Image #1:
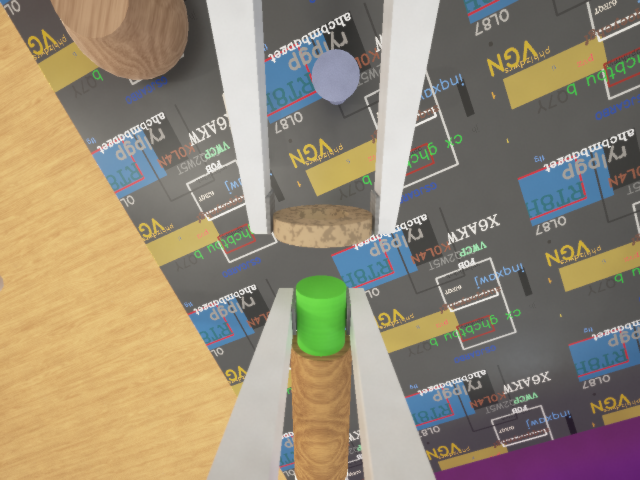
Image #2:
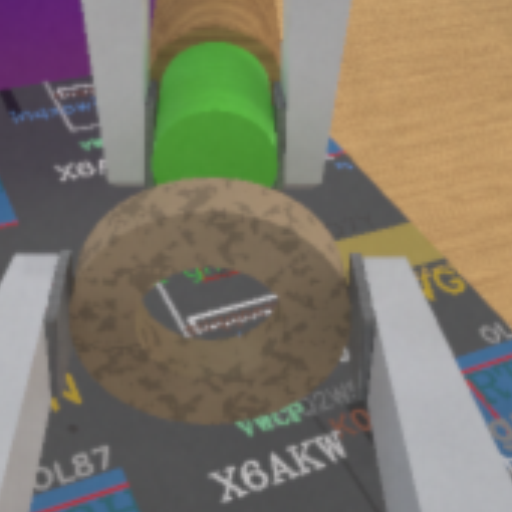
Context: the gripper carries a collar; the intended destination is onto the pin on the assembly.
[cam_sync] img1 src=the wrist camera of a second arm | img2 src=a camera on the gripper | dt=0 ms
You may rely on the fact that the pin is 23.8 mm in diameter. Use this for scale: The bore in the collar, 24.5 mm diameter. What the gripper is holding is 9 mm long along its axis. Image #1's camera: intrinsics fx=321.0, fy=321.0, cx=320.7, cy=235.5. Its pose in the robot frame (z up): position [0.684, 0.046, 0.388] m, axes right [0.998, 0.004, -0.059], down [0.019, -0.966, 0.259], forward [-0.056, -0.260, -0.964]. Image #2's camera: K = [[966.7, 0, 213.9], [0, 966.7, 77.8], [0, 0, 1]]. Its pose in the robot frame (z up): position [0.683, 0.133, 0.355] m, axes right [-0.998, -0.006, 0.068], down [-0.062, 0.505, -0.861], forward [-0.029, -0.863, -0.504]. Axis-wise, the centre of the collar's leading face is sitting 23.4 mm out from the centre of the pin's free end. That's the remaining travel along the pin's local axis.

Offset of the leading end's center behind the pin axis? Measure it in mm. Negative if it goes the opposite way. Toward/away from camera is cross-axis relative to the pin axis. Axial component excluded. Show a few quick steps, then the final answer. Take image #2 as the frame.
Image #2: leading end at [210, 287], pin at [214, 165]
Image #1: leading end at [322, 232], pin at [321, 286]
Let g be the gap along the axis, d the offset away from image #2's camera, and s the offset to the right in image #2
s ≈ -0.7 mm
In image #2 it looks 20.8 mm out along the axis: 0.53 g + 0.85 d = 20.8
In image #1 it looks 25.3 mm out along the axis: 0.89 g + 0.46 d = 25.3
Solving: g = 23.3 mm, d = 10.0 mm
Final answer: 10.0

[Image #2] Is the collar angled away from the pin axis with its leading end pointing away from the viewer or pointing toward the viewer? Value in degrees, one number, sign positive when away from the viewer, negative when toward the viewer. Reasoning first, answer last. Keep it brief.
If it were straight, the collar would be seen about 39° from end-on
It's seen about 41° from end-on
Its back end leans 41 - 39 = 2° away from the viewer, so its leading end points toward the viewer
Final answer: -2

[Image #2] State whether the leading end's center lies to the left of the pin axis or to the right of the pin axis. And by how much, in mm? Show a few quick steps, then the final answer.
Leading end at [210, 287], pin at [214, 165]
Gap along the axis ≈ 23.4 mm
Pushed straight on, it lands at [210, 209]
Its miss has a component of 3.8 px to the left
Scale that way ≈ 5.24 px/mm
Offset = 3.8 / 5.24 = 0.7 mm
Final answer: left, 0.7 mm
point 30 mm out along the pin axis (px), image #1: [321, 225]
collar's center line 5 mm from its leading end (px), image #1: [322, 222]
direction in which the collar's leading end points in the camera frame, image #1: [0.01, 0.96, 0.28]
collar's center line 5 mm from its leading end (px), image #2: [210, 307]
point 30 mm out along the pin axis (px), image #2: [214, 264]
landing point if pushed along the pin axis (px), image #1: [322, 277]
